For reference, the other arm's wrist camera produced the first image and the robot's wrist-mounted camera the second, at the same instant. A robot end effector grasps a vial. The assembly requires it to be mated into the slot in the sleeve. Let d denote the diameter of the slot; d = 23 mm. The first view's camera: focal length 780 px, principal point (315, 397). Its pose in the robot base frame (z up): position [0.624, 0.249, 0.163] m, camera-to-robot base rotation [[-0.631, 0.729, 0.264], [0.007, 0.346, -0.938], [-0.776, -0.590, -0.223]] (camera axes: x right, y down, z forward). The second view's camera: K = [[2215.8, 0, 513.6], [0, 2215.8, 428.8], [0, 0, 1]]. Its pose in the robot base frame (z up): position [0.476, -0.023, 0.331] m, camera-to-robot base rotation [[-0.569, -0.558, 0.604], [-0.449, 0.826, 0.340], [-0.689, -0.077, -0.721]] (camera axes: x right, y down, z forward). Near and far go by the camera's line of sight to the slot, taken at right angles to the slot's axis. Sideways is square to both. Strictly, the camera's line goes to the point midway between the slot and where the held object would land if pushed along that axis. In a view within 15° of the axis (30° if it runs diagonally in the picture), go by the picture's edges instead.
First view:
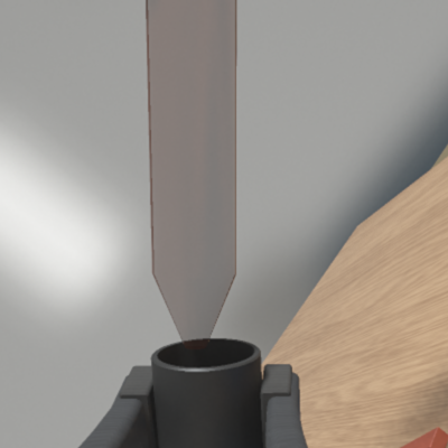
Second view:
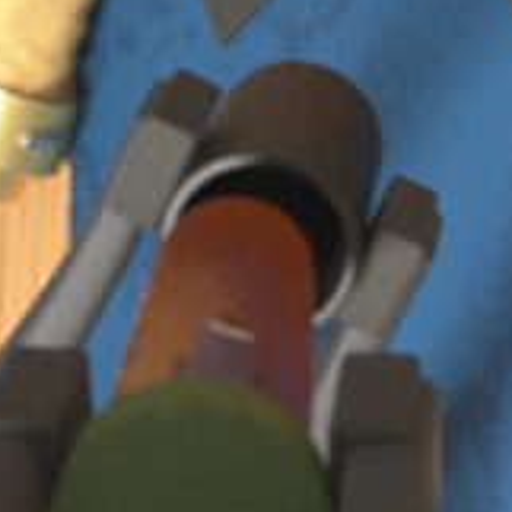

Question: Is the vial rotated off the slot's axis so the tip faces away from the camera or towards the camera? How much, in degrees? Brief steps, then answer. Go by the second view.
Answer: Tip at (240, 244)
50 mm back along its center line: (223, 345)
If it were straight, that would be at (185, 384)
The difference has a component of 48.7 px towards the camera
At about 8.6 px/mm, that's 48.7 / 8.6 = 5.7 mm
Its back end leans asin(5.7 / 50) = 7° that way, so its tip points away from the camera
Answer: 7 degrees away

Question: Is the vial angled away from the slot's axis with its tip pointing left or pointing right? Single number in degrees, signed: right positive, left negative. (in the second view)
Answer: -3
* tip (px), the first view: (195, 347)
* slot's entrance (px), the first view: (206, 352)
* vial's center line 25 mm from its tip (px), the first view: (194, 239)
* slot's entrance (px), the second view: (259, 249)
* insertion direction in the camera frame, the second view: [0.01, -0.38, 0.93]
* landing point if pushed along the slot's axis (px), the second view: (241, 241)
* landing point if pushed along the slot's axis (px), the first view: (195, 352)
